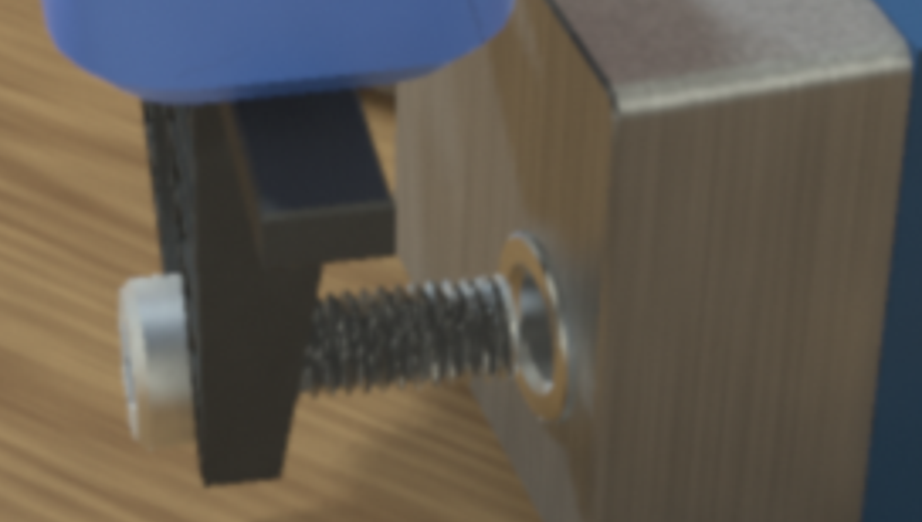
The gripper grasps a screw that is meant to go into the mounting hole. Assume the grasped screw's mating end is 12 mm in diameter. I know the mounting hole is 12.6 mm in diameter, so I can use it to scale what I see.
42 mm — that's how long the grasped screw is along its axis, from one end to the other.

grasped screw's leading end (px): [508, 325]
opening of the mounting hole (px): [530, 328]
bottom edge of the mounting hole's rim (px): [540, 384]
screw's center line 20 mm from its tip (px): [328, 344]
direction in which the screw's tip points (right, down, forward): [0.99, -0.09, 0.07]
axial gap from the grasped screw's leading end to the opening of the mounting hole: 4 mm
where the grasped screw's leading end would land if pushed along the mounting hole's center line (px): [539, 320]

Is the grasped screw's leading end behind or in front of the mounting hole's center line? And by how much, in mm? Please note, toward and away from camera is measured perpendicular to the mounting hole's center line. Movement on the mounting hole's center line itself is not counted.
4 mm in front

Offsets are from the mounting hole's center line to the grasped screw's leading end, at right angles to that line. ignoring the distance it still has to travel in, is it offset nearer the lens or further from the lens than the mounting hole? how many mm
nearer the lens, 4 mm

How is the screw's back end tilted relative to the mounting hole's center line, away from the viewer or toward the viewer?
away

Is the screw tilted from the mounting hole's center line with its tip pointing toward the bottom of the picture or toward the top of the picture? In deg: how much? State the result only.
4° down

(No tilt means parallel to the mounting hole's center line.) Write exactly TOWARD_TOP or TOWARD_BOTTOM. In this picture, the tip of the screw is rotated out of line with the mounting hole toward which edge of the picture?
TOWARD_BOTTOM
